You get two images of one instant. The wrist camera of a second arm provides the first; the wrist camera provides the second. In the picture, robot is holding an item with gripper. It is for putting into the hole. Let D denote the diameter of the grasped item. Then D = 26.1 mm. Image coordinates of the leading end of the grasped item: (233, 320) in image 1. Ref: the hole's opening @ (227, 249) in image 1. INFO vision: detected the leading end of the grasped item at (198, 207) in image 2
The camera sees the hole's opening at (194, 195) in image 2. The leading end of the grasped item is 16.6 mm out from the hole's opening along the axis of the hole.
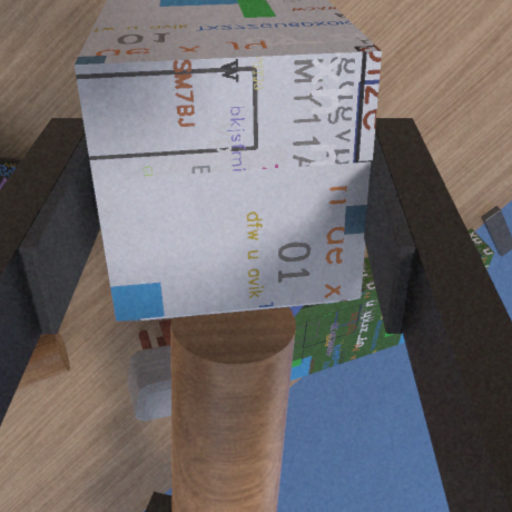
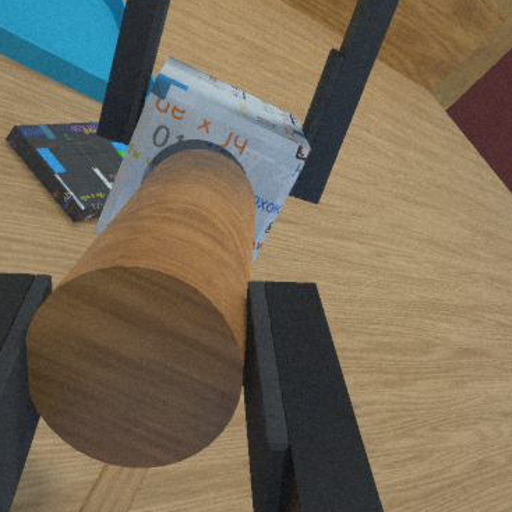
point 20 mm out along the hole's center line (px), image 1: (230, 325)
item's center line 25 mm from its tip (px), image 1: (229, 409)
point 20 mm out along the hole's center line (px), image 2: (191, 220)
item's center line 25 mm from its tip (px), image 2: (187, 235)
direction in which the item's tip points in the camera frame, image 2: [0.09, -0.38, 0.92]
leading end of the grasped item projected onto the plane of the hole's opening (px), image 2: (200, 187)
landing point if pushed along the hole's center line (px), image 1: (231, 255)
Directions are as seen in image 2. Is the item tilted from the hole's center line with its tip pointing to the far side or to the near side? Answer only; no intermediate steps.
far side
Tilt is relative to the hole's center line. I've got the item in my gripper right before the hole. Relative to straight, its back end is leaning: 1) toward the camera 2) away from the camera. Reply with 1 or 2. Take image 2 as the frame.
1
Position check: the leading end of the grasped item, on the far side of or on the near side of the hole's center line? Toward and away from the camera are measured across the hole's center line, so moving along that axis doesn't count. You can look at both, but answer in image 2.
near side
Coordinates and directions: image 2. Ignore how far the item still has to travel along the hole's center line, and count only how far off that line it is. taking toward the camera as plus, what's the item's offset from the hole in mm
+2.1 mm
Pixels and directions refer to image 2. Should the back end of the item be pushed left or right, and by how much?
Right, 3°
